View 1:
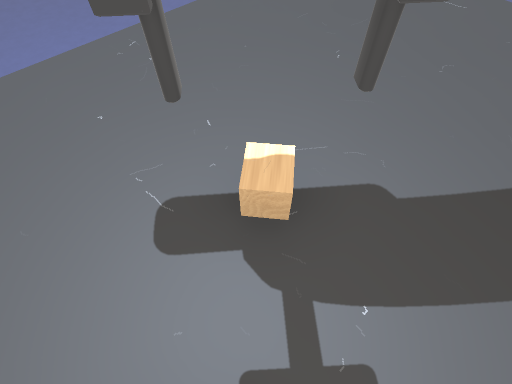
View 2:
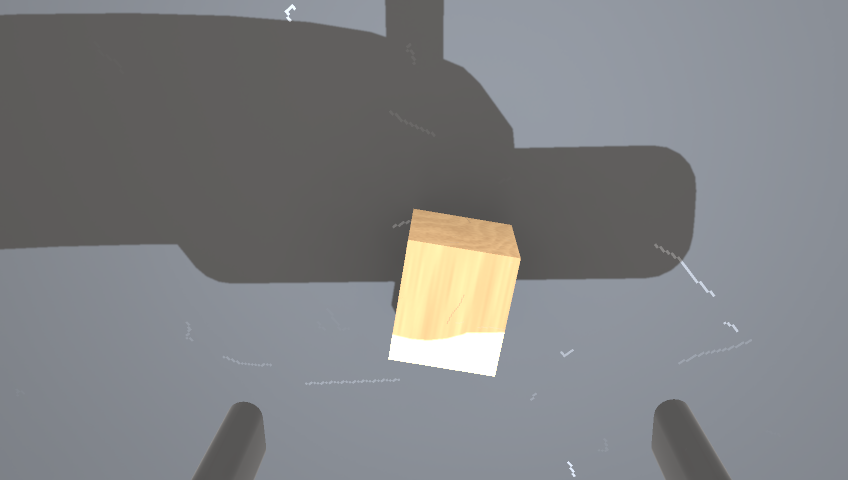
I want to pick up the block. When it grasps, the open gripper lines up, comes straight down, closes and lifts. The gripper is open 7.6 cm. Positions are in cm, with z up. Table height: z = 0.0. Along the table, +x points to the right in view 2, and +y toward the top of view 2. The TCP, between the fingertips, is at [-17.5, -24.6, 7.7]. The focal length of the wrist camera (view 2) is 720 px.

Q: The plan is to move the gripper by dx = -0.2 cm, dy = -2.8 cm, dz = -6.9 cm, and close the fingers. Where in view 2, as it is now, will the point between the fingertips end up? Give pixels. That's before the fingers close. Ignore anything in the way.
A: [446, 380]

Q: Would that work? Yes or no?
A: No

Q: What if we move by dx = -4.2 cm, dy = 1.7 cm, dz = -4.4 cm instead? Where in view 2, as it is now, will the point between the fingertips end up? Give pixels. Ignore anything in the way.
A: [289, 267]
